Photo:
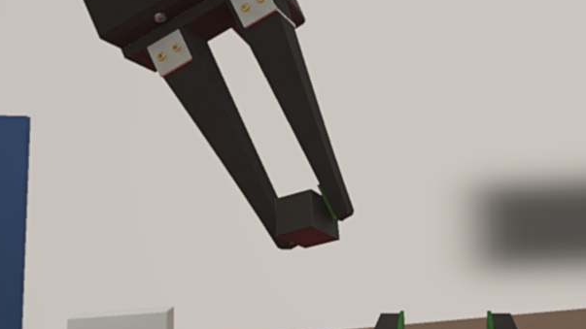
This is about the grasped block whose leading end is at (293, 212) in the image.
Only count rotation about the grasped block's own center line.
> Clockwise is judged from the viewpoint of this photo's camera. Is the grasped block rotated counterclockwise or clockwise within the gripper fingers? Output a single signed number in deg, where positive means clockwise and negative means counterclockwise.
16
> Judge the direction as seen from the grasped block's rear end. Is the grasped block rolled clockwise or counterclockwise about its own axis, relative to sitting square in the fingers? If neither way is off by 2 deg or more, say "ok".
Counterclockwise
